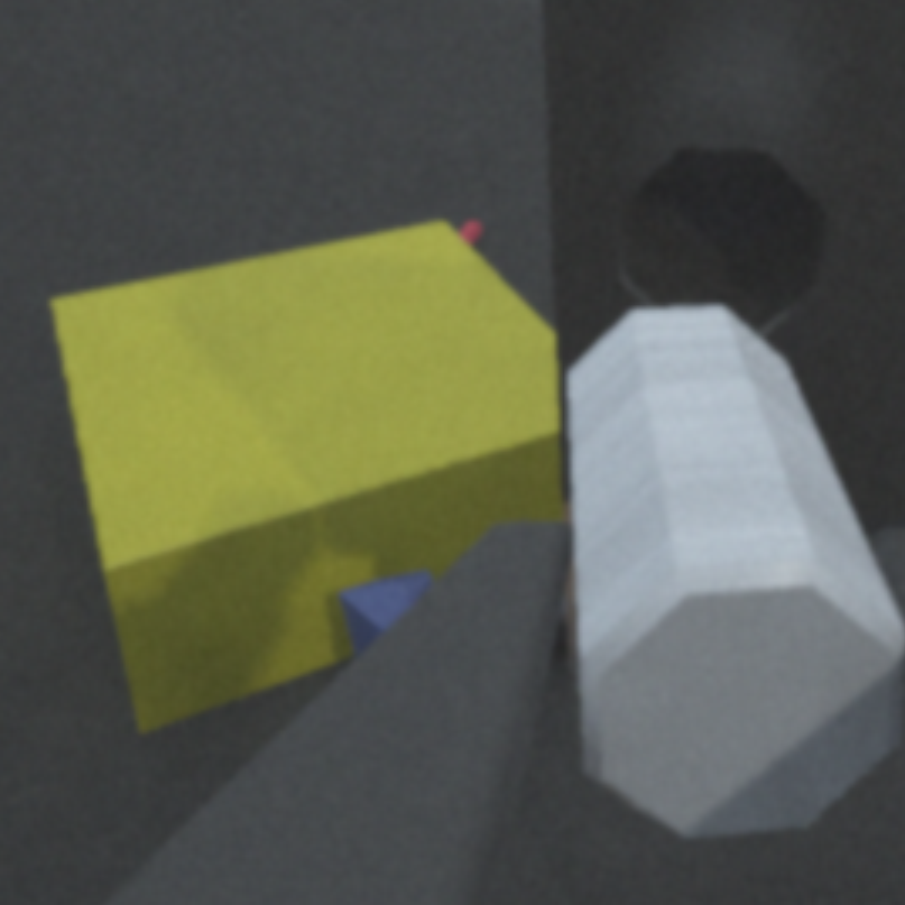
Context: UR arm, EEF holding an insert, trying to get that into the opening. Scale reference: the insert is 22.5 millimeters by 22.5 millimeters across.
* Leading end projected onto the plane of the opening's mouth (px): [696, 257]

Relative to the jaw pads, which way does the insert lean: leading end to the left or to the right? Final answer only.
Left

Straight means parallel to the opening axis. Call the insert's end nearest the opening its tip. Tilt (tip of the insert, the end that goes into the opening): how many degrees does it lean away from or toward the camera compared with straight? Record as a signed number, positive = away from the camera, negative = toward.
6°

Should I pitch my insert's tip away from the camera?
No.
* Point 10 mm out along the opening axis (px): [718, 279]

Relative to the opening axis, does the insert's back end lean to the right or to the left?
Right

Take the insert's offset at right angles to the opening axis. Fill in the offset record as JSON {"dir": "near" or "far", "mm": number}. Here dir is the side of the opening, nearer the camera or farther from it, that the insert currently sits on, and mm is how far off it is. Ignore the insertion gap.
{"dir": "far", "mm": 2}

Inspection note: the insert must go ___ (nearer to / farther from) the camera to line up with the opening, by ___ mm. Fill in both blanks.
Nearer to, 2 mm
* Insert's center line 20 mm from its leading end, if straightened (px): [660, 521]
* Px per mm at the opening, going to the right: 7.5
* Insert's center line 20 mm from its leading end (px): [700, 505]
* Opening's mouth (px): [721, 246]
